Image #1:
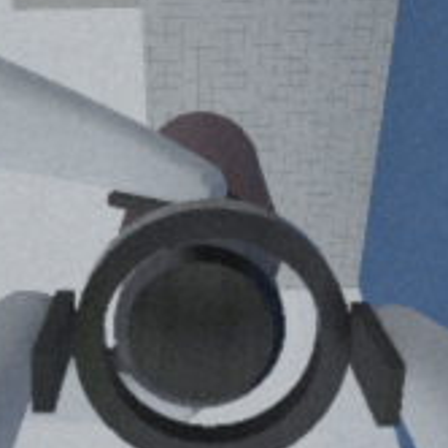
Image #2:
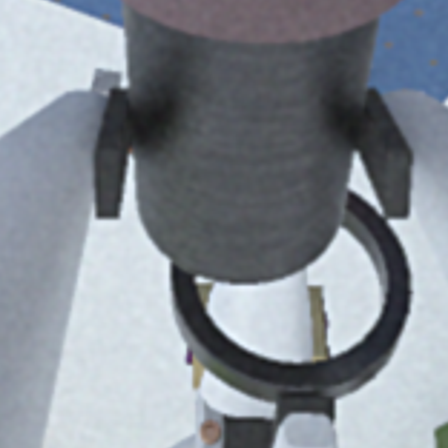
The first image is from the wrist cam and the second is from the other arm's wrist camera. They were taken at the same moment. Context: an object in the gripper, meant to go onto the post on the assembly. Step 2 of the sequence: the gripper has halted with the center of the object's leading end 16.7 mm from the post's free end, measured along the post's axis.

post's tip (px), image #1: [199, 333]
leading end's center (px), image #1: [210, 328]
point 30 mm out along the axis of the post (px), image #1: [198, 438]
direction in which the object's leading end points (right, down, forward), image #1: [-0.01, -0.24, 0.97]
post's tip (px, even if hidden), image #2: [239, 201]
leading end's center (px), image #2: [290, 269]
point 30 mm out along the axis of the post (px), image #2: [232, 324]
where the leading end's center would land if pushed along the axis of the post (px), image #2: [300, 195]
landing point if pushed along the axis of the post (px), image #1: [209, 283]

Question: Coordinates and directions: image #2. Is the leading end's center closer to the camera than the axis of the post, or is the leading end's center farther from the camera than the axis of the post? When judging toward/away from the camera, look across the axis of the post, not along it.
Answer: farther

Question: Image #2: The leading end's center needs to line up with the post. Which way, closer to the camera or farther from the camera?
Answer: closer

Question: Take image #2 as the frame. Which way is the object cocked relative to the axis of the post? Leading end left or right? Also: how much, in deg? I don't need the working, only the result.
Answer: right, 1 deg
